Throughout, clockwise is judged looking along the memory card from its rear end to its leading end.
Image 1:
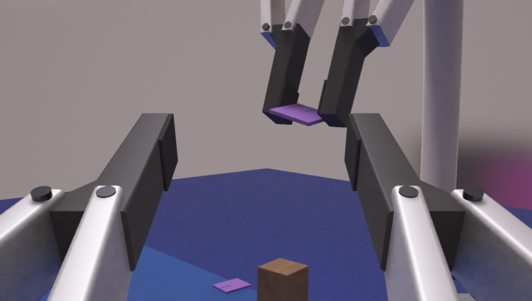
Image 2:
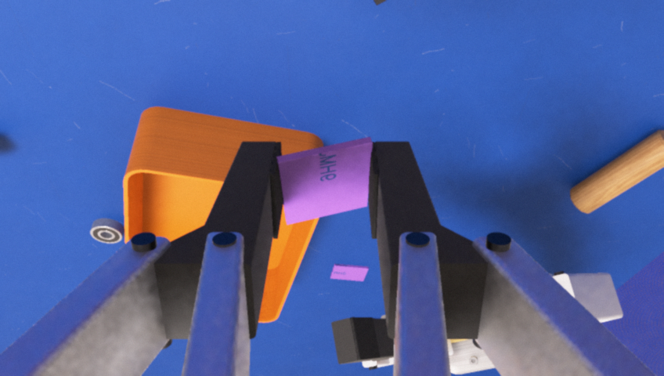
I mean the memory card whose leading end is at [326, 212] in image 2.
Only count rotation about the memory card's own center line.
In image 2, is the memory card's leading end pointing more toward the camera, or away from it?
Away
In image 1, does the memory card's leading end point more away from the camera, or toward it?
Toward
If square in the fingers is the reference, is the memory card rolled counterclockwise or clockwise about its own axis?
Counterclockwise
